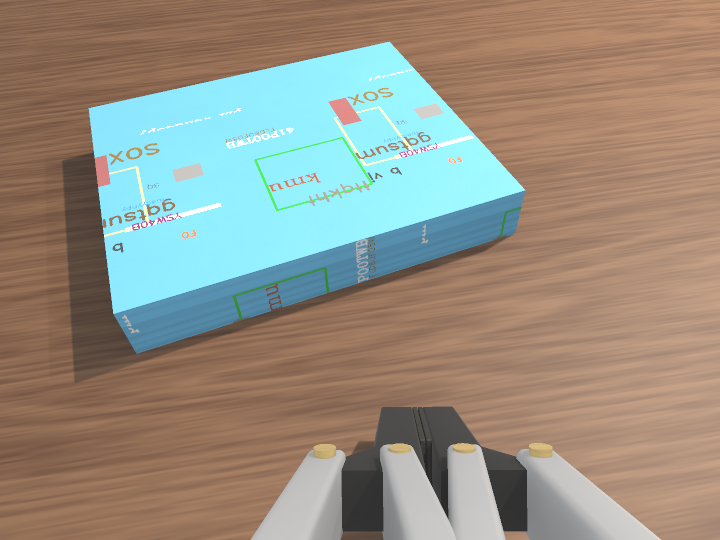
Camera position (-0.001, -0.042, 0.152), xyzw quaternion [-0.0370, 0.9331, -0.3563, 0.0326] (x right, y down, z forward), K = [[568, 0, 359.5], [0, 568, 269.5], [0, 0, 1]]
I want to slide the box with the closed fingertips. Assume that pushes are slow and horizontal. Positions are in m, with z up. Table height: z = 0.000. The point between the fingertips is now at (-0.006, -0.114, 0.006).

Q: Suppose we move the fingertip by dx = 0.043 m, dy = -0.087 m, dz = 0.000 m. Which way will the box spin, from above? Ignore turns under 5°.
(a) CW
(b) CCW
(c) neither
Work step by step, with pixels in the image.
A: The push goes from (417, 428) to (309, 210).
In the image, it goes mostly up.
The center of mass is at (288, 166). Projected to the push's height, it's at (289, 176).
The push's line passes through the center of mass.
Pushing up, through the center of mass, slides it with almost no turn.
Answer: c
